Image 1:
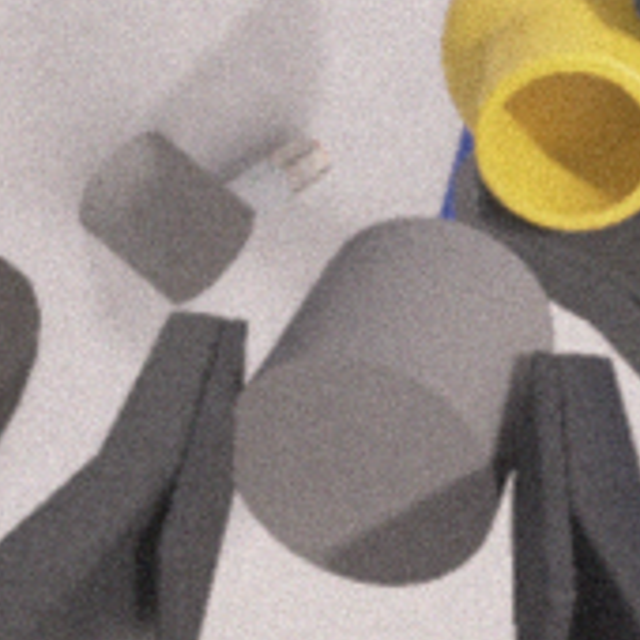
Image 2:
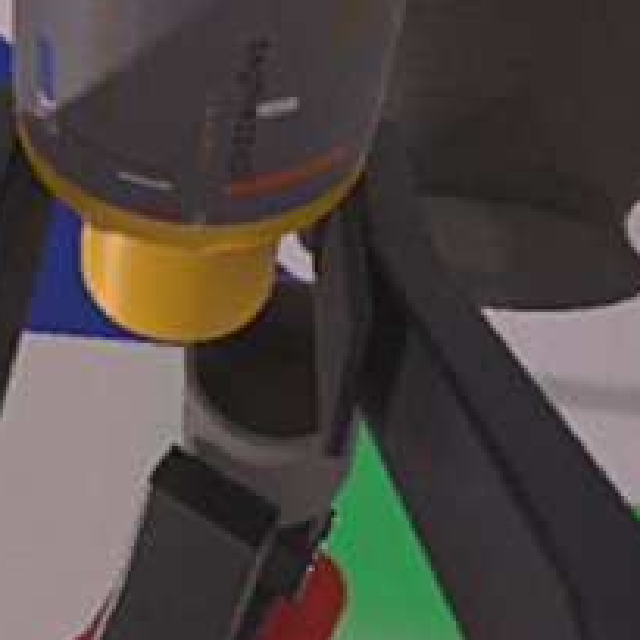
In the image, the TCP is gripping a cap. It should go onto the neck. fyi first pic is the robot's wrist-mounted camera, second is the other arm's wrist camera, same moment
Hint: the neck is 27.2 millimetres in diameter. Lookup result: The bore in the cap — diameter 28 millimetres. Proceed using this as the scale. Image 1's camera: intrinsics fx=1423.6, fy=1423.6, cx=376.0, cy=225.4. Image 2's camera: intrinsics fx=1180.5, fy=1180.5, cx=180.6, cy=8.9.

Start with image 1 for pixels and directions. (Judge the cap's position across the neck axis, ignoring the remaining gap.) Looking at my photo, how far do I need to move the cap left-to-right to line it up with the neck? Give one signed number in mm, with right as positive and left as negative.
+13.3 mm
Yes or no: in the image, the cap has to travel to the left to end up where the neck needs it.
No
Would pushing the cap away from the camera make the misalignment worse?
Yes
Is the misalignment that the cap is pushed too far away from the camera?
Yes
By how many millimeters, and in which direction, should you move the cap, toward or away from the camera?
13.4 mm toward the camera
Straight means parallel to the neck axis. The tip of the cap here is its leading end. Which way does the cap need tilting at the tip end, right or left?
Left
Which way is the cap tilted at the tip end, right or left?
Right
